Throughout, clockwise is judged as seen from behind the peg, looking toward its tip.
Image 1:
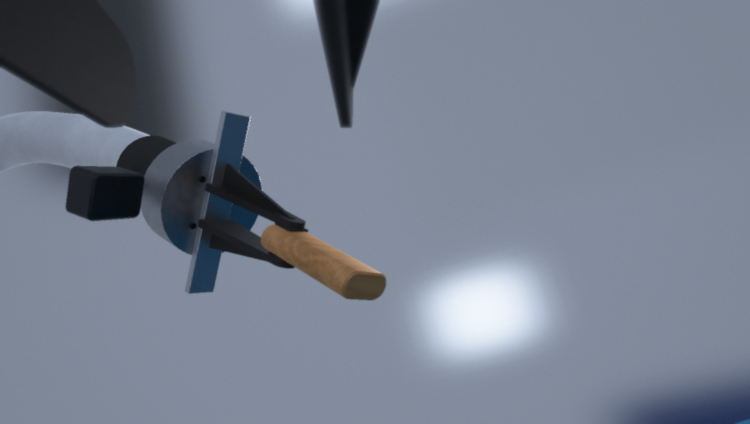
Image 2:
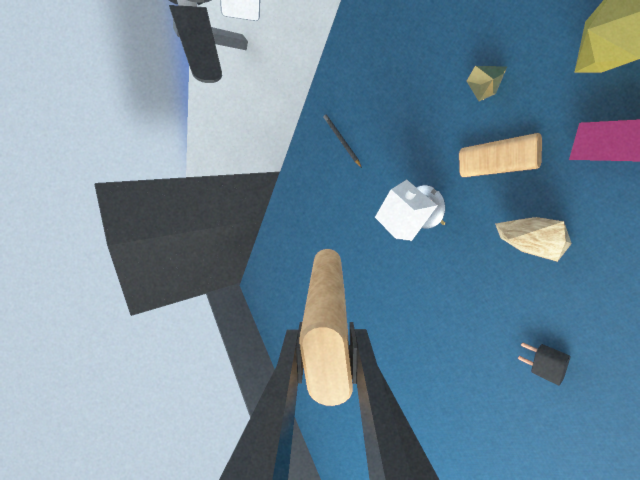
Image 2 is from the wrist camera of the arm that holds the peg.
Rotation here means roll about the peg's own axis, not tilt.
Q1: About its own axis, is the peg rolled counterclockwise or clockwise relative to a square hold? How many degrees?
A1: Counterclockwise, 6°
